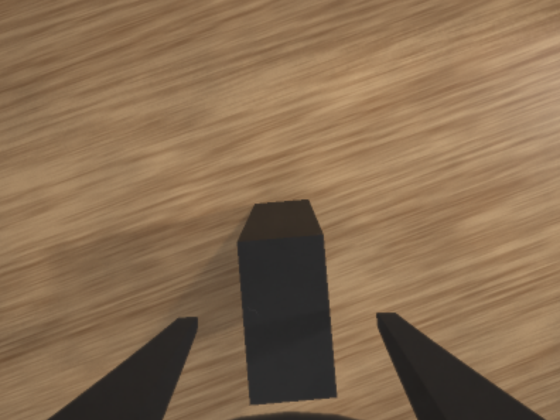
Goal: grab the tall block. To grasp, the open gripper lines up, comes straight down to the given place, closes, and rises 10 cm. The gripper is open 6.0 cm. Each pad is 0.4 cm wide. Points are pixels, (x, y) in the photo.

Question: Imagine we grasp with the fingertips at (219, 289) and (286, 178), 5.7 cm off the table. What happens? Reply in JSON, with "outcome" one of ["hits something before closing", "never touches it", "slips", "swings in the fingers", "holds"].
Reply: {"outcome": "slips"}
